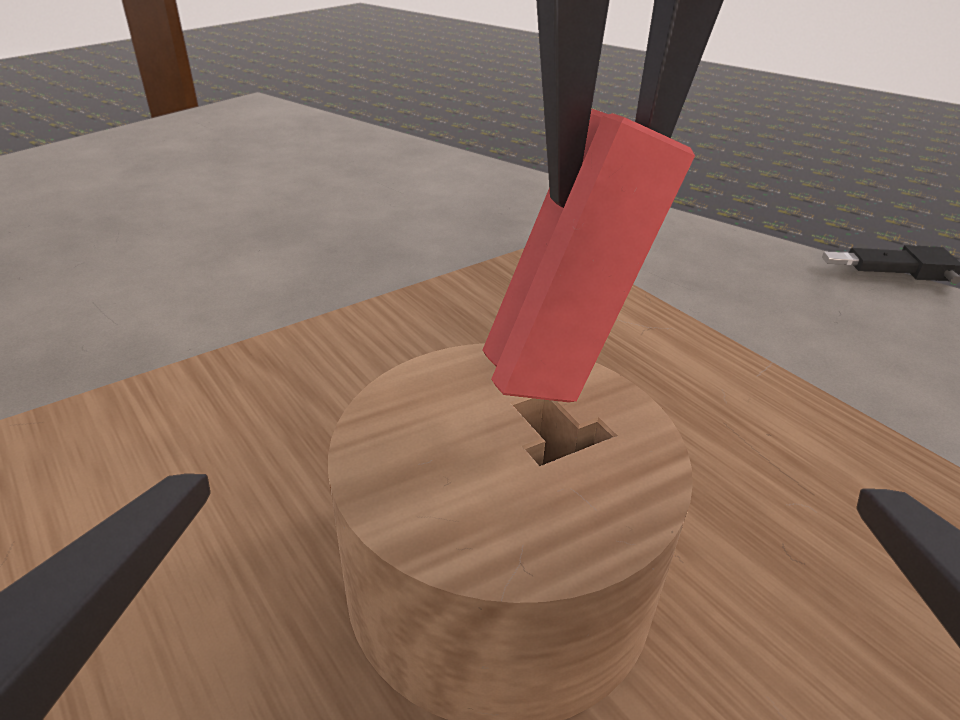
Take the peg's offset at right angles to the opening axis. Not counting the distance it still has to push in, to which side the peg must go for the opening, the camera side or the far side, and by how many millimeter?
To the far side, 2.3 mm.
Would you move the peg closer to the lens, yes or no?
No
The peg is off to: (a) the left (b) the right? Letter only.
a
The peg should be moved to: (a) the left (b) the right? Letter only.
b
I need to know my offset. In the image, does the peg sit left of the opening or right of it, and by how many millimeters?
Left of it, 10.6 mm
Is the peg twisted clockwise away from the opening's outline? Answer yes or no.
Yes
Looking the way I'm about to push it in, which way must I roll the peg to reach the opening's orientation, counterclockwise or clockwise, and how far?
Counterclockwise, 4°.
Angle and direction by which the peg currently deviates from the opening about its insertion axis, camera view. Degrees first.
4° clockwise
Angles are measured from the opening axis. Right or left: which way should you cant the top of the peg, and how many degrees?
Left, 17 degrees
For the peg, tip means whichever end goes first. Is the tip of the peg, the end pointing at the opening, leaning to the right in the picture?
No
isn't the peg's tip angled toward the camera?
yes
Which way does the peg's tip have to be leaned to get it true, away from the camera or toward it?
Away
